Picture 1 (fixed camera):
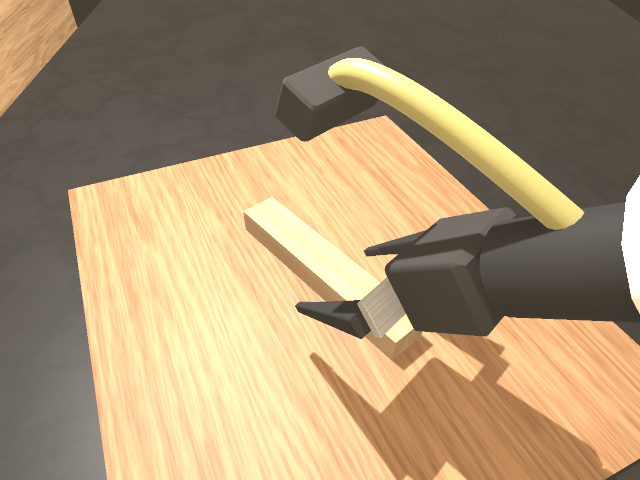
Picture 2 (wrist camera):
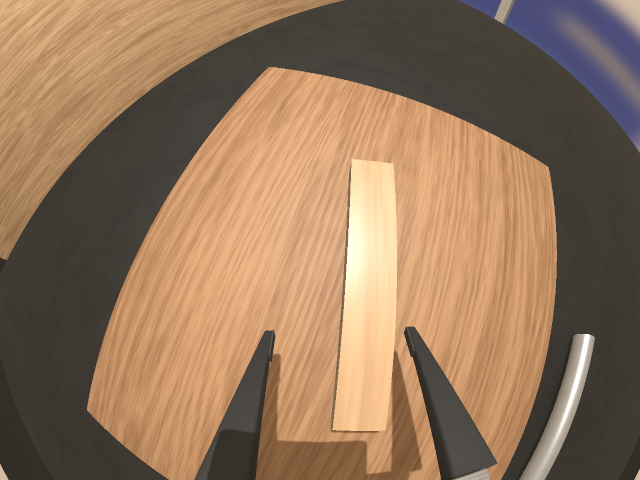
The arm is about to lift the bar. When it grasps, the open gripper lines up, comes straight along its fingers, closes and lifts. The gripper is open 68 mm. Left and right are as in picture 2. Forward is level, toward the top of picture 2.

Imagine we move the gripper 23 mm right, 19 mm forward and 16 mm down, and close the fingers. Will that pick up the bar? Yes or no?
Yes

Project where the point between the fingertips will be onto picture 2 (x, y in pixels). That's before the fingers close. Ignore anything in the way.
[376, 299]
